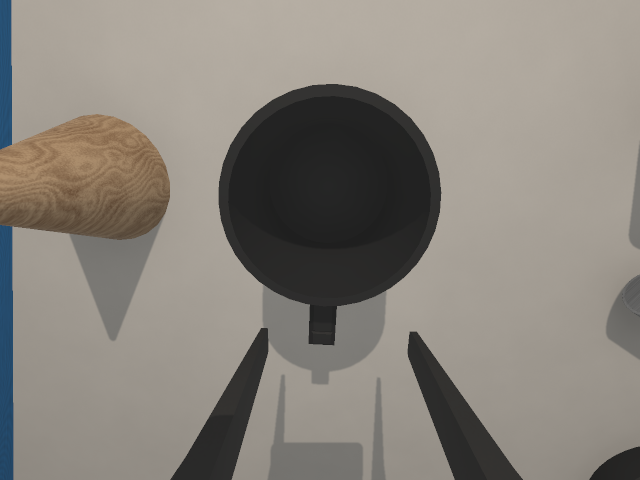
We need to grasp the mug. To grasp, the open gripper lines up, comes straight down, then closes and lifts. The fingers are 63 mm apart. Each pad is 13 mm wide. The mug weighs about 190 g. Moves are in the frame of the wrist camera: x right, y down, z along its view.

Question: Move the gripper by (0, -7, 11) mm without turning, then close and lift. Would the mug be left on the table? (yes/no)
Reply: no

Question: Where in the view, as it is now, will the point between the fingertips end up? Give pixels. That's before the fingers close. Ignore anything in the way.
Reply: (337, 319)

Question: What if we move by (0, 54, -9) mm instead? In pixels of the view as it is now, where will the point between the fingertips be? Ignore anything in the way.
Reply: (339, 477)
